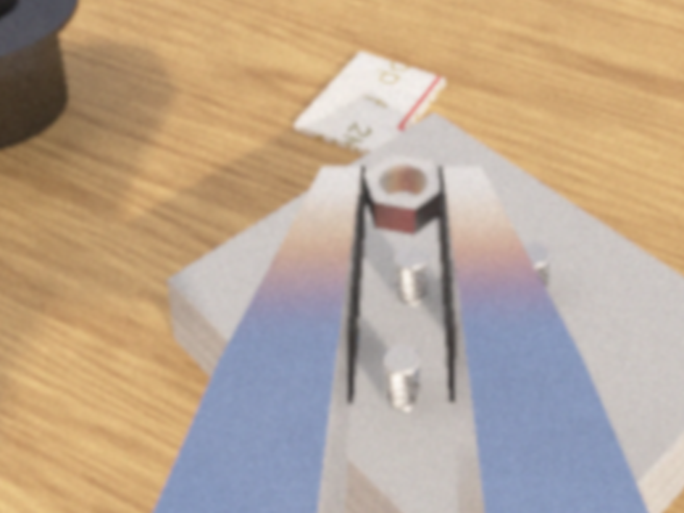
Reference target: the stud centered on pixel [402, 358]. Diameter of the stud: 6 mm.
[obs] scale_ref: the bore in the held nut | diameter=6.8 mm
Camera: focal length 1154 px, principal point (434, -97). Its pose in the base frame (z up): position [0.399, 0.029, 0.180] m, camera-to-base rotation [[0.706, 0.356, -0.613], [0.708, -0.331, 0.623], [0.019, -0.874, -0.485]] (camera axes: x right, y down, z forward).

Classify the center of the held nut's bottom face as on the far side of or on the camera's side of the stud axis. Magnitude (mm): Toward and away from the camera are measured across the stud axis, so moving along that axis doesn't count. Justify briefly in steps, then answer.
Bottom at (403, 209), stud at (402, 358)
Gap along the axis ≈ 38.9 mm
Pushed straight on, it lands at (401, 395)
Its miss has a component of 37.2 px towards the camera
Scale that way ≈ 5.34 px/mm
Offset = 37.2 / 5.34 = 7.0 mm
=> Camera's side, 7.0 mm
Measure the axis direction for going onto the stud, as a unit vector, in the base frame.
[0.00, 0.00, -1.00]
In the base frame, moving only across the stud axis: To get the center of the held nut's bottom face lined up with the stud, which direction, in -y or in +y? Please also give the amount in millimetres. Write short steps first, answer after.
Move right ≈ 0.1 mm, along [0.69, 0.72, 0.00]
Move away from the camera ≈ 7.0 mm, along [-0.72, 0.69, 0.00]
y: 0.1 × 0.72 + 7.0 × 0.69 = 4.9 mm
=> +y, 4.9 mm
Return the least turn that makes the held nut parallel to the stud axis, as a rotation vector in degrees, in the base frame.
[1, 0, 0]
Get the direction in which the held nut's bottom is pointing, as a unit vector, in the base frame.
[0.01, -0.01, -1.00]
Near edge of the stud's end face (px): (402, 373)
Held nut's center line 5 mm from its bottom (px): (403, 181)
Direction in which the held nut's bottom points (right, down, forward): [-0.02, 0.88, 0.47]
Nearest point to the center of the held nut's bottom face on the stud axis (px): (403, 174)
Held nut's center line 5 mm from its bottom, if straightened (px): (403, 182)
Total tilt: 1 degree
